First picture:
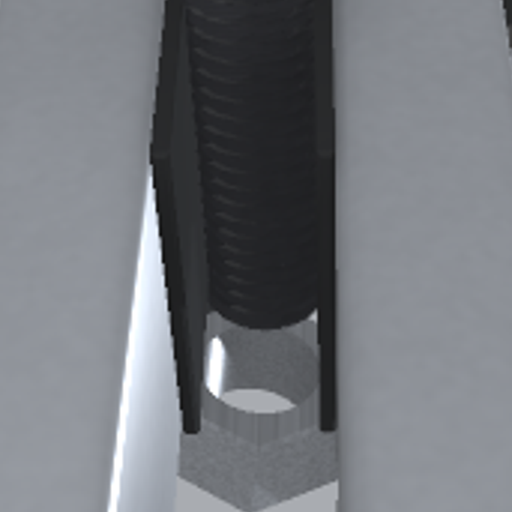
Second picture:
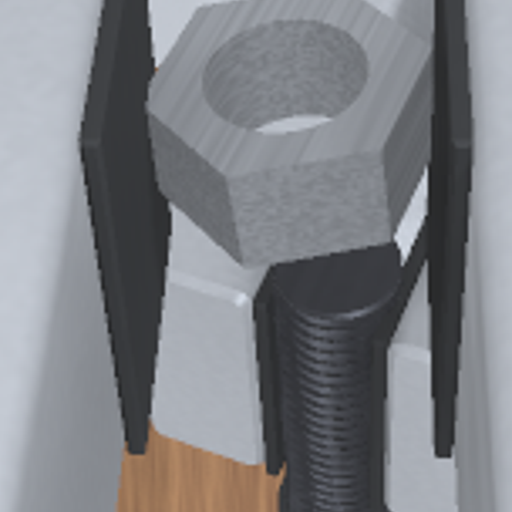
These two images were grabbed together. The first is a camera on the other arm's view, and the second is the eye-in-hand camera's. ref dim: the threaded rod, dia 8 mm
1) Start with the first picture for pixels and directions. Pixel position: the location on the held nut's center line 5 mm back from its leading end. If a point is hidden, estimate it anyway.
(254, 415)
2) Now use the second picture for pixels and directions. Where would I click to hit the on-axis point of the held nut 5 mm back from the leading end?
(289, 100)
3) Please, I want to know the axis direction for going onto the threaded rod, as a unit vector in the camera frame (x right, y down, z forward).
[0.03, 0.61, 0.79]
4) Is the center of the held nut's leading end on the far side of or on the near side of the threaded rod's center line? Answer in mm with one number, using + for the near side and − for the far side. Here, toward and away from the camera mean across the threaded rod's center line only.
2.3
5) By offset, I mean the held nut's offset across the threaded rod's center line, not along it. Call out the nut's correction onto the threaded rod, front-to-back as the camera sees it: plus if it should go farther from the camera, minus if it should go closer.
+2.3 mm
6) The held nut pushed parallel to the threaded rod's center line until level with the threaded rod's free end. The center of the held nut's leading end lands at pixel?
(305, 295)
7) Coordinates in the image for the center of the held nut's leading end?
(300, 170)
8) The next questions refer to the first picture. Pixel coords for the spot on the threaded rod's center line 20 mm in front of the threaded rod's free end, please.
(276, 472)
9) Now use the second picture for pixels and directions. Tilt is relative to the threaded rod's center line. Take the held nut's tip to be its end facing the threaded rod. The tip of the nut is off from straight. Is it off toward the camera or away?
toward
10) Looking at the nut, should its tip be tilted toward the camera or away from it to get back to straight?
away
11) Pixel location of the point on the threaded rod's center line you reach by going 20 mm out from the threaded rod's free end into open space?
(334, 26)
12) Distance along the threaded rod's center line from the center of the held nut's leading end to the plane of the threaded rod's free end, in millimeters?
11.5 mm
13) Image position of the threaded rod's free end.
(337, 262)
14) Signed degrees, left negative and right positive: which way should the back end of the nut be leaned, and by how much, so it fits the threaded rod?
+4.9°
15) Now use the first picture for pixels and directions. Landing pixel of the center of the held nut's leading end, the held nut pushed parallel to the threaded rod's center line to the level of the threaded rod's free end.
(253, 253)
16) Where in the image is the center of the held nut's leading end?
(260, 367)
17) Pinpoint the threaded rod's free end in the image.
(267, 285)
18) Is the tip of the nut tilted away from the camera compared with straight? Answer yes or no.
yes
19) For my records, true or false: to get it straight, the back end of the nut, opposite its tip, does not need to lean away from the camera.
False
